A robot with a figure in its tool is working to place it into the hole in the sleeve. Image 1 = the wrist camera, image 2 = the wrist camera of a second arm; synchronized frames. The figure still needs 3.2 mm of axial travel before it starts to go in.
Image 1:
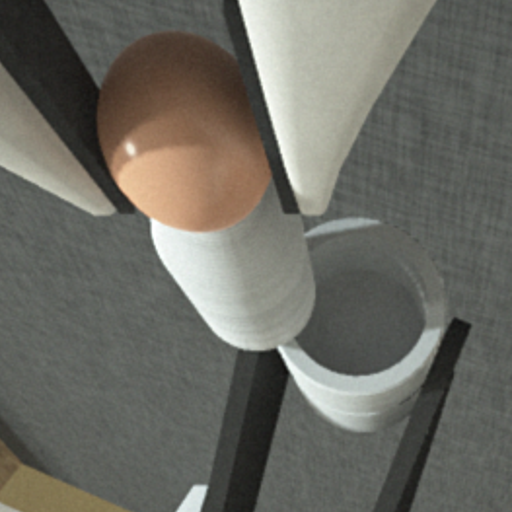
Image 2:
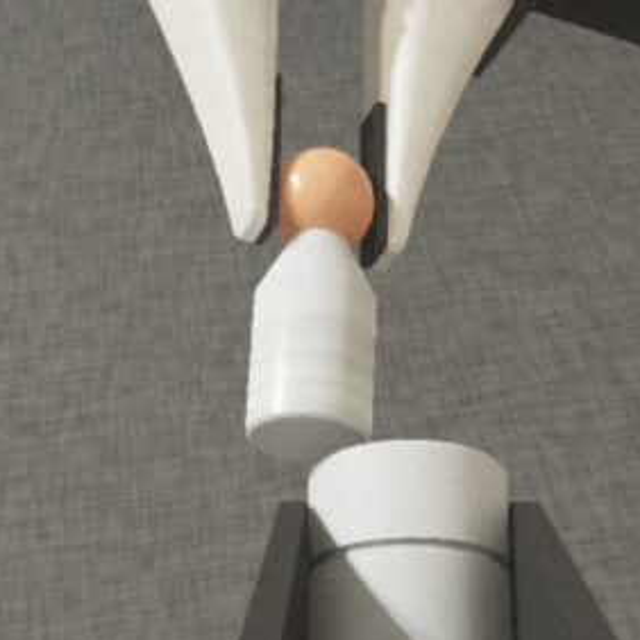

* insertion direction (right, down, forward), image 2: [0.00, 0.95, -0.32]
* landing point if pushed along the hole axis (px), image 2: (307,463)
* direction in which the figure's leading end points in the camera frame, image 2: [-0.04, 0.95, -0.31]
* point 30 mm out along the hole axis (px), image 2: (405,276)
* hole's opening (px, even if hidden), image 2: (407,477)
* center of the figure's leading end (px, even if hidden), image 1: (257,293)
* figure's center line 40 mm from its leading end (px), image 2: (322,173)
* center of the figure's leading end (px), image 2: (308,440)
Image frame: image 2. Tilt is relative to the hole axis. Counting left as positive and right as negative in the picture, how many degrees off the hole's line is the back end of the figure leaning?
-2°
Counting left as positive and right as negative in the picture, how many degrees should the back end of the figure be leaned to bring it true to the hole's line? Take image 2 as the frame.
2°
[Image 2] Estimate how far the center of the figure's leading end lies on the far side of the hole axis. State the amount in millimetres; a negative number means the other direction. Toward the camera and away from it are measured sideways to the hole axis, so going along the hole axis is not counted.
-4.9
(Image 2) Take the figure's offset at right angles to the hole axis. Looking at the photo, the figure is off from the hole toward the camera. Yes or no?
Yes
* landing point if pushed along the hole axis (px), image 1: (261,302)
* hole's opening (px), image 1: (357,305)
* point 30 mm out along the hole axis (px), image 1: (344,190)
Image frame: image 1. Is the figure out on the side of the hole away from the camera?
Yes
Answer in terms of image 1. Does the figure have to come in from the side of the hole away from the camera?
Yes
